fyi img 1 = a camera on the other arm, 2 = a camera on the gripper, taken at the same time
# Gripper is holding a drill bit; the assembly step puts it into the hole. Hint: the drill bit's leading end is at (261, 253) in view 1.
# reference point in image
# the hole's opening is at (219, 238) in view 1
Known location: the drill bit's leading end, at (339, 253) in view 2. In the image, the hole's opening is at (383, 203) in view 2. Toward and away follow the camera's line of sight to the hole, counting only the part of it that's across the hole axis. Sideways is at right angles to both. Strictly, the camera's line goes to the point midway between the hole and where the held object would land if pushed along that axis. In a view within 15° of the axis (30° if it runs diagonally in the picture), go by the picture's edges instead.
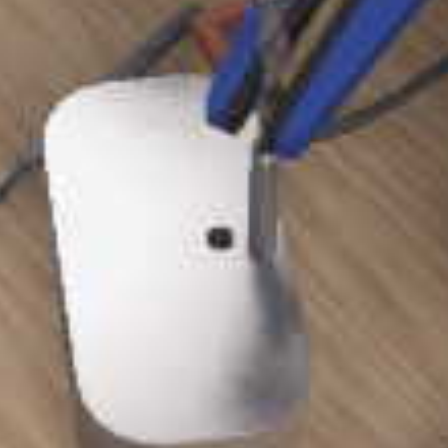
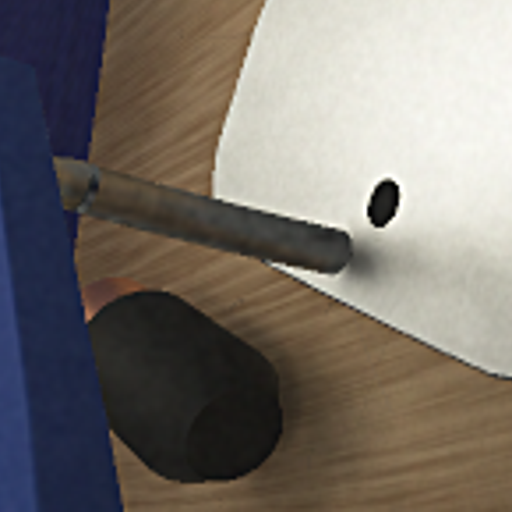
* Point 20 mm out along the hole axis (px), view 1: (225, 161)
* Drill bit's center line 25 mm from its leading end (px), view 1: (265, 156)
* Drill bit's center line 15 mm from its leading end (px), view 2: (204, 221)
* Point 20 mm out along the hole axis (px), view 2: (194, 162)
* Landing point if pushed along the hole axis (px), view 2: (341, 253)
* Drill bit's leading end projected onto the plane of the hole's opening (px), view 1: (261, 254)

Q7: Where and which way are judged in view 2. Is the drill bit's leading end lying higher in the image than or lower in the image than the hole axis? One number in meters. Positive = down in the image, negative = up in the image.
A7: 0.0052

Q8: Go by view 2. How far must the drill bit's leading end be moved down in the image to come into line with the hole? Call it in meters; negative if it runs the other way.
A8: -0.0052

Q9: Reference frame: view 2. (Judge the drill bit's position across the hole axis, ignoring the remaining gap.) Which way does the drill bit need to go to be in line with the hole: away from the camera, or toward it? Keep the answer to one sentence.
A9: It needs to go toward the camera.

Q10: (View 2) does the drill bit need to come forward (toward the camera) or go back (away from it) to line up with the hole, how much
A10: forward, 4.3 mm

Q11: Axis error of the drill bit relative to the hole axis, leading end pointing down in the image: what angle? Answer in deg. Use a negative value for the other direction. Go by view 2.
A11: 2

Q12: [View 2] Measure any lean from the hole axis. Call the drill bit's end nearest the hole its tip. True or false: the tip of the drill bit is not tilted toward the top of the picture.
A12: True
